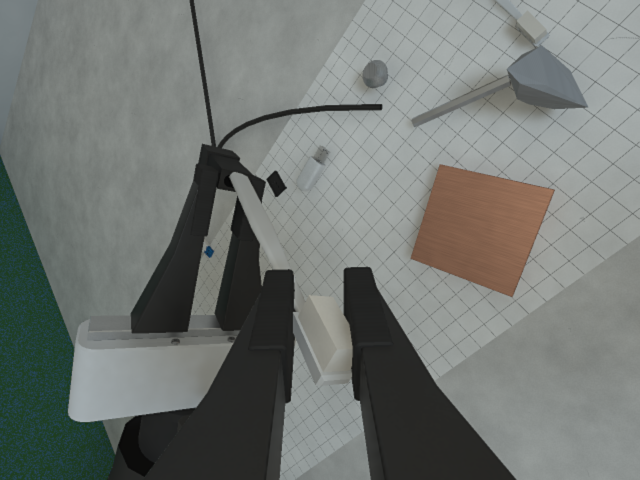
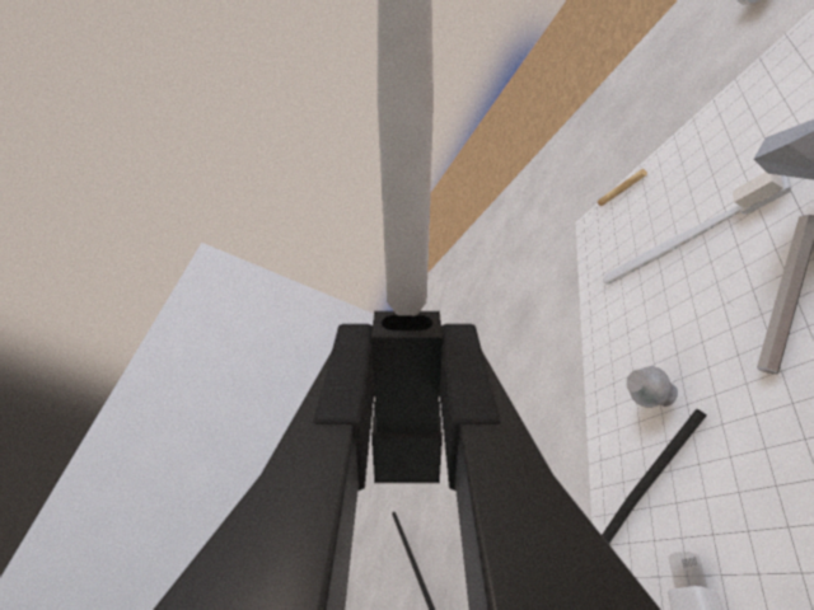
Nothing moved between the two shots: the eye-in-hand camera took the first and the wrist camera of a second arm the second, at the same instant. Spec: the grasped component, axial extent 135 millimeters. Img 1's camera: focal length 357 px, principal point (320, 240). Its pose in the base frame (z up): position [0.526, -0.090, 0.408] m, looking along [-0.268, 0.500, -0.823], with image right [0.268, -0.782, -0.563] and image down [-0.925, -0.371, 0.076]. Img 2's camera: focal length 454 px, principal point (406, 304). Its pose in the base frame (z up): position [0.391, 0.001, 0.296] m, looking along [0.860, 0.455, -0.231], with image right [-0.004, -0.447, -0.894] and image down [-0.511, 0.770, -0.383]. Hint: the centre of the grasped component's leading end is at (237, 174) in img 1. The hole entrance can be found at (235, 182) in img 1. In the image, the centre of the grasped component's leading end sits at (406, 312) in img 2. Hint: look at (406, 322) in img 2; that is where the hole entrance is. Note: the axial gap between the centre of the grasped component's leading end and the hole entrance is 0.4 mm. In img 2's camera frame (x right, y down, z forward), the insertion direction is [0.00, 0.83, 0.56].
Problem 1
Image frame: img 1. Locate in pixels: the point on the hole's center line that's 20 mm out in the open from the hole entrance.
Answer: (245, 193)
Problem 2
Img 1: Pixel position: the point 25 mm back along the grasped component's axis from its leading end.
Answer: (247, 196)
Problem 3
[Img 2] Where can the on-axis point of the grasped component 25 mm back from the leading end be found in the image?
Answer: (406, 234)
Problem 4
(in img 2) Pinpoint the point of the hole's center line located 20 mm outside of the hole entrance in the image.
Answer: (406, 254)
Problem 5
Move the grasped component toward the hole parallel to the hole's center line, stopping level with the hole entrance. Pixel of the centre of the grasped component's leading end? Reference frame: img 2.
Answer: (406, 313)
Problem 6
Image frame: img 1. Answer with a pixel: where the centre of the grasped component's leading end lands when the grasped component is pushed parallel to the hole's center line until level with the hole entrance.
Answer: (237, 174)
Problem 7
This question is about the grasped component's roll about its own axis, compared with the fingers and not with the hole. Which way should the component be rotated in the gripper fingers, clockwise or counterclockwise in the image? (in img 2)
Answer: Counterclockwise
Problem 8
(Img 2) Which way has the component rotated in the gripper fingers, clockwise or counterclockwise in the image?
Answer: Clockwise
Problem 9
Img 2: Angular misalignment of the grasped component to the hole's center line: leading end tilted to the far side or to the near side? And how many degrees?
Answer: 9° to the far side
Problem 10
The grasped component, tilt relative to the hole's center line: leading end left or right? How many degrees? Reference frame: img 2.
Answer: 0°
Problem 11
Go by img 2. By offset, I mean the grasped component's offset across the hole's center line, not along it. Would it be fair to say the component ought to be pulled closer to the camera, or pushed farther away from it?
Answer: pulled
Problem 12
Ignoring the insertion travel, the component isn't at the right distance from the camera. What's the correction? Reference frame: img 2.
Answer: Bring it closer to the camera.
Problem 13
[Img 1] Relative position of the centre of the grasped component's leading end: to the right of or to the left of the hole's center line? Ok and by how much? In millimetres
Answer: 1.4 mm right
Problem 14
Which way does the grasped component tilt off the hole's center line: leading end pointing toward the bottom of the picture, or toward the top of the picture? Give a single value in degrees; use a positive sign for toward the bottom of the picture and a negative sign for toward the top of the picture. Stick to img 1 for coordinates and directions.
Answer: -9
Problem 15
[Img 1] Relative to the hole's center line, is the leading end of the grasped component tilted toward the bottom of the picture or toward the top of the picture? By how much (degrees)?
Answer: 9° up
